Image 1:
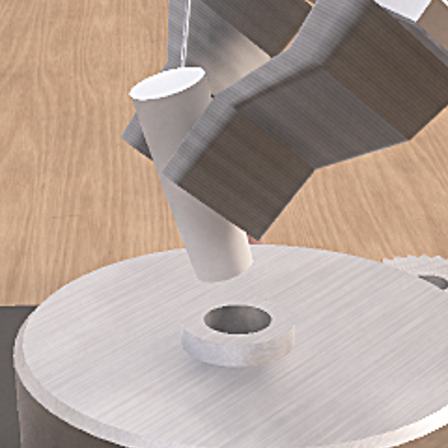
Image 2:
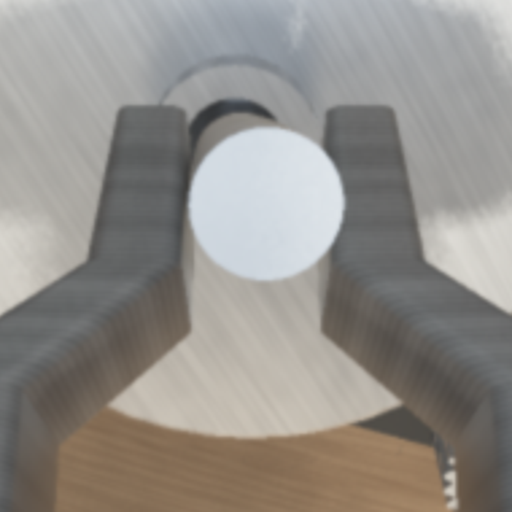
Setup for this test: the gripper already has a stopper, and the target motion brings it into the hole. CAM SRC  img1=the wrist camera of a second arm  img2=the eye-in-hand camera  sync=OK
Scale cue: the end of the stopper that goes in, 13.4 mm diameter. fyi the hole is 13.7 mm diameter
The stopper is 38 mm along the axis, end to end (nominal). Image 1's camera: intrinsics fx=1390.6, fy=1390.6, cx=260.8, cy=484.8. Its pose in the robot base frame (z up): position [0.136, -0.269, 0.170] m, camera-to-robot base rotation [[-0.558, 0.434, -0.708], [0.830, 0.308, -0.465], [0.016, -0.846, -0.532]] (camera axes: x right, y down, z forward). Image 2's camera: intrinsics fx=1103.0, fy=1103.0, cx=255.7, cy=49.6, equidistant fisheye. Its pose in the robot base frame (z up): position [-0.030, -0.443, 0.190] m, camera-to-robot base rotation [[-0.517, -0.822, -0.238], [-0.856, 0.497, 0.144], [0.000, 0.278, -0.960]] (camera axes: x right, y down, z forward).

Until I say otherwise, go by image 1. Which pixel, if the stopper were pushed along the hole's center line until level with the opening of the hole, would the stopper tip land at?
[224, 319]
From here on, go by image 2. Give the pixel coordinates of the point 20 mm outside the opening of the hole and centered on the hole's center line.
[231, 206]
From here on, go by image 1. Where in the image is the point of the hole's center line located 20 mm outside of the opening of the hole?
[238, 225]
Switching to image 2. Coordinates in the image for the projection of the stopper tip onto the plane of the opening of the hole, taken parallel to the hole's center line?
[241, 128]
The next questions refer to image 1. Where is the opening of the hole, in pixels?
[237, 319]
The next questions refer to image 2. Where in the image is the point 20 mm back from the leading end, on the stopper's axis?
[252, 179]
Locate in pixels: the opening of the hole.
[234, 145]
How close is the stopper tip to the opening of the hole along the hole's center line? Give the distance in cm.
1.12 cm
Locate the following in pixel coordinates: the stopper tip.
[240, 158]
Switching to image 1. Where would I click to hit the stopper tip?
[224, 267]
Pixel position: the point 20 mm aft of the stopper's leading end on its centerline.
[195, 174]
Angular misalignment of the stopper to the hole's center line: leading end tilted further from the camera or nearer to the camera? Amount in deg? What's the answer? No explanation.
2 degrees further
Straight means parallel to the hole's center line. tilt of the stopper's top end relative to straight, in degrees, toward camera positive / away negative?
+2°
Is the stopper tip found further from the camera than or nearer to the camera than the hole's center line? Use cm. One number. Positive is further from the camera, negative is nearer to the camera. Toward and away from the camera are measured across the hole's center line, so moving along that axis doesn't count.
-0.02
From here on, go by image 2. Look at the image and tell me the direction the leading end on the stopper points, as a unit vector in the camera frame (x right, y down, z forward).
[-0.08, -0.01, 1.00]
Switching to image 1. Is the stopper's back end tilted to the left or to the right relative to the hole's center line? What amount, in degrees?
16 degrees left
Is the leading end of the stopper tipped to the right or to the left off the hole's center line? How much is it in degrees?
16 degrees right
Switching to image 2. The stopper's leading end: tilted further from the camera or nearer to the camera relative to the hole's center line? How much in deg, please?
16 degrees further
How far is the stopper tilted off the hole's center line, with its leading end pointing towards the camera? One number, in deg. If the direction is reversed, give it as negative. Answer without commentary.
-16
